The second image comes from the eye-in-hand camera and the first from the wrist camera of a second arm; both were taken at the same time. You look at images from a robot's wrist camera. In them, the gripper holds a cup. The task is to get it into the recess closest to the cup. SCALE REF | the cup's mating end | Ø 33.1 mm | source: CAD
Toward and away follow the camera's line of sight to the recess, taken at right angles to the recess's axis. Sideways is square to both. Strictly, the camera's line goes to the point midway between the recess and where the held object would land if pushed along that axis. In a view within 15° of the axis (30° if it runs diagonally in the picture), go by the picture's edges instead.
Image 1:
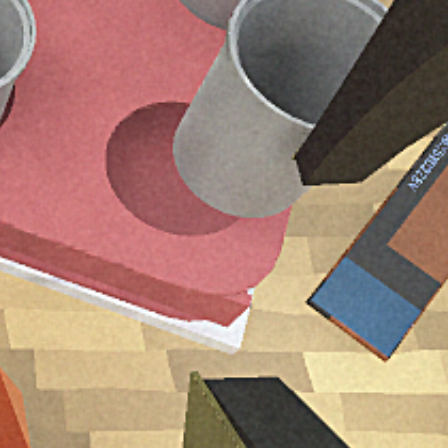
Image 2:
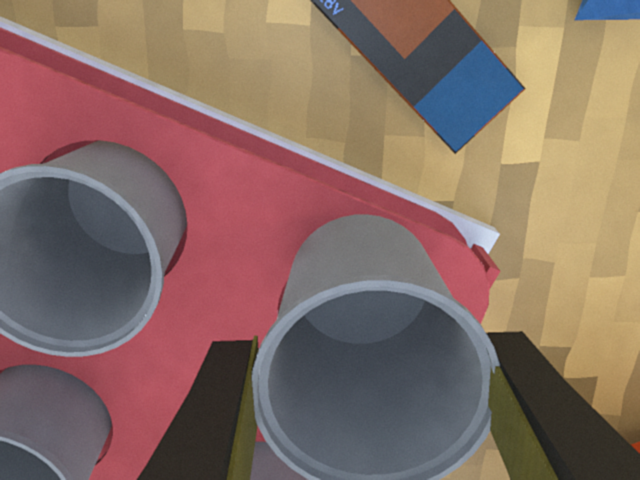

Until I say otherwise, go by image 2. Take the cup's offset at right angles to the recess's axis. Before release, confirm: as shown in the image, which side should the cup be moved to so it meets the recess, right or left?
Left
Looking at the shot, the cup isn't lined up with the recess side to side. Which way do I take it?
Left
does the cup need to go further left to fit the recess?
yes
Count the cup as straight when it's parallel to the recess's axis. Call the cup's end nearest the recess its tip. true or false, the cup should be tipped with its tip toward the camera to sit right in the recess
true
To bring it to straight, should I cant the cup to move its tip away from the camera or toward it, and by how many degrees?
Tip toward the camera, 2.4°
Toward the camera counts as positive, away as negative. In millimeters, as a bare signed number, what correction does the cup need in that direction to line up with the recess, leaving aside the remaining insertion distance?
-12
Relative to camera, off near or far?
Near
